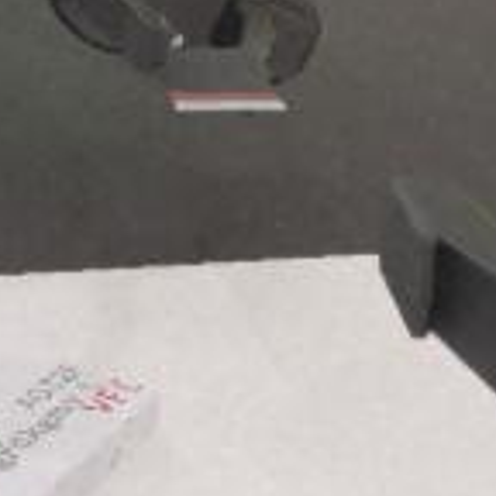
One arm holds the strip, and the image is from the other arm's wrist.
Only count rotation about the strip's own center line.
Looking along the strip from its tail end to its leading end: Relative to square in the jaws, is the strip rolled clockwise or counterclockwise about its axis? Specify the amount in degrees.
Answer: 23 degrees clockwise
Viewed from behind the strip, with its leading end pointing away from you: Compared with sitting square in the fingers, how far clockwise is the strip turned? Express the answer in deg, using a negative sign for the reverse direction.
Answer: 23
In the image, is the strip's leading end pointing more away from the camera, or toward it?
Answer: toward
